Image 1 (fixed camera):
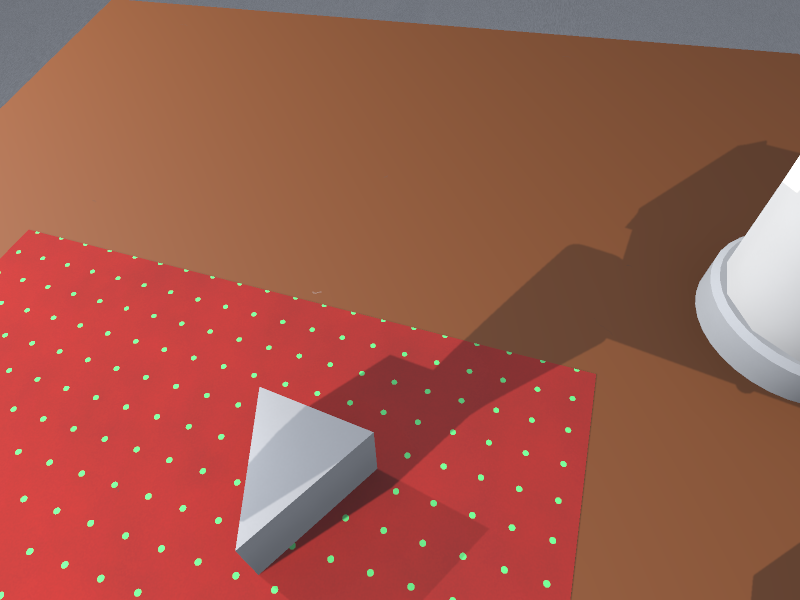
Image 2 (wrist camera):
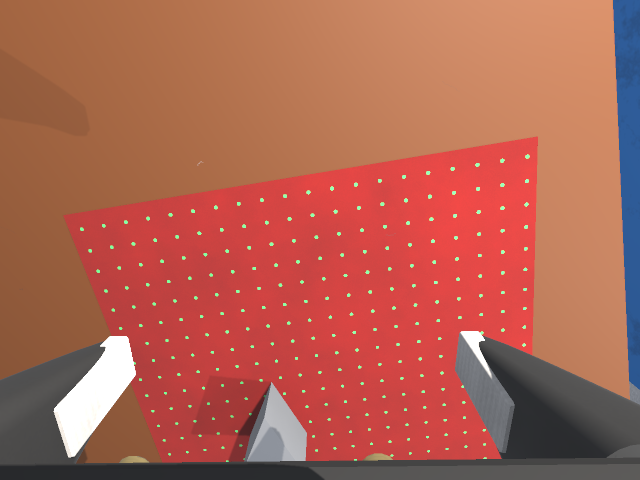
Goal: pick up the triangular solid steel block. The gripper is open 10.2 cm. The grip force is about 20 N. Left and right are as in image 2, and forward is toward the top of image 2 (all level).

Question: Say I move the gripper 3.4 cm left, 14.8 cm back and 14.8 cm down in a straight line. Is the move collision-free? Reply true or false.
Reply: false
